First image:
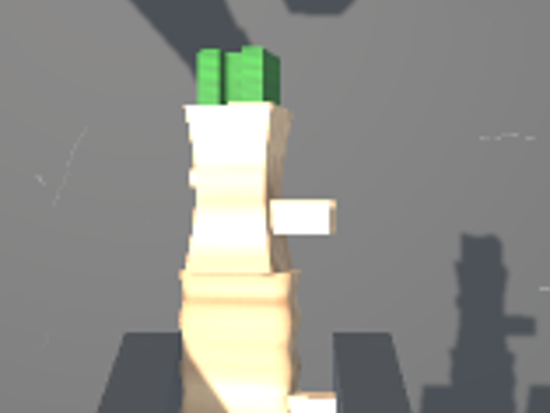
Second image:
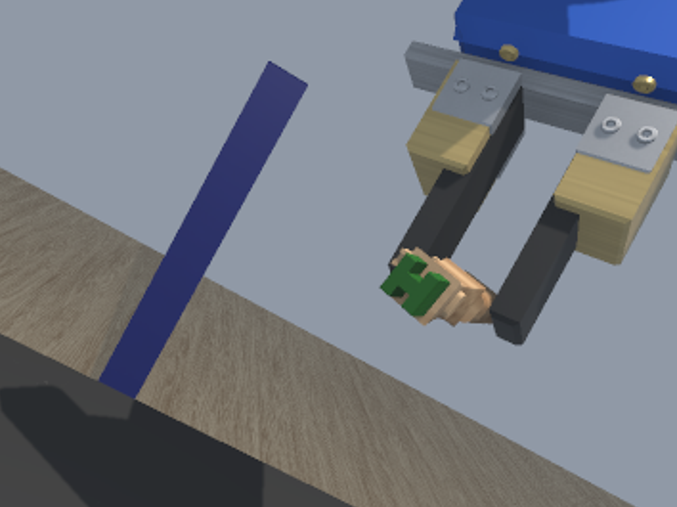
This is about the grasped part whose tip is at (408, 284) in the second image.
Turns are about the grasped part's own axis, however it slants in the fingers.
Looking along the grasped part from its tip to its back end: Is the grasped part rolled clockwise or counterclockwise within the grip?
Clockwise
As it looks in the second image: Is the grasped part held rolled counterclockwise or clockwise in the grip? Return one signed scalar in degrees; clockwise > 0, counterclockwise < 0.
+15
